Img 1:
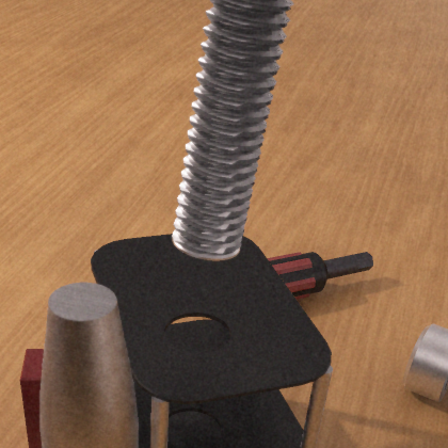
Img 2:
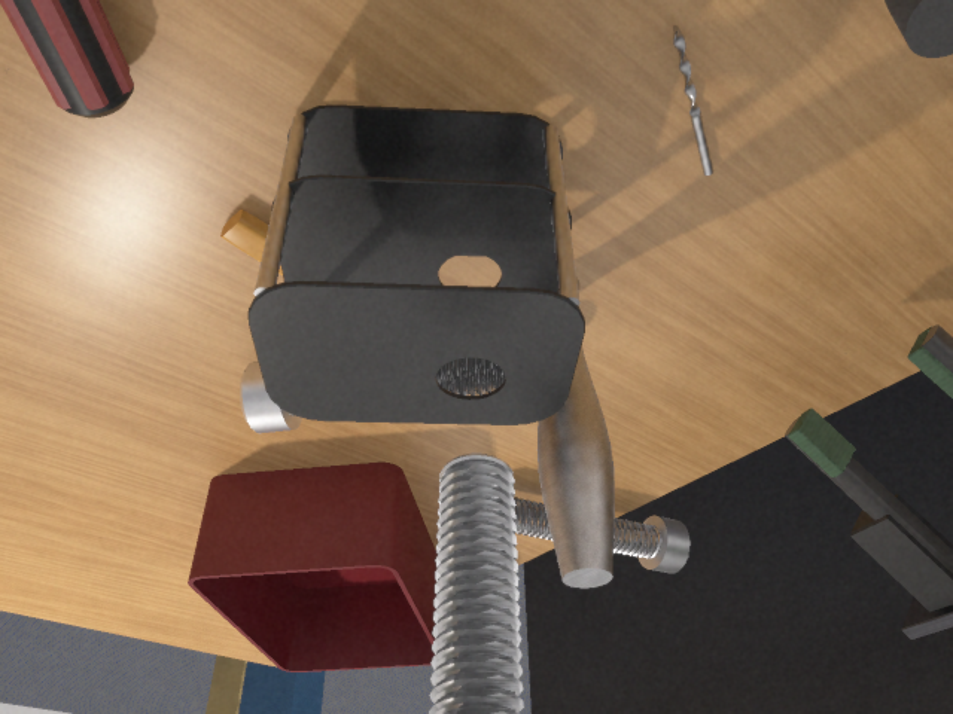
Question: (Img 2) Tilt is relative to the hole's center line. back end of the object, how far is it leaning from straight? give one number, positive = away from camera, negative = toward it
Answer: -7°

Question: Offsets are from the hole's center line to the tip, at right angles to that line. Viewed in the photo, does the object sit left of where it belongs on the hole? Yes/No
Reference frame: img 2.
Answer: No
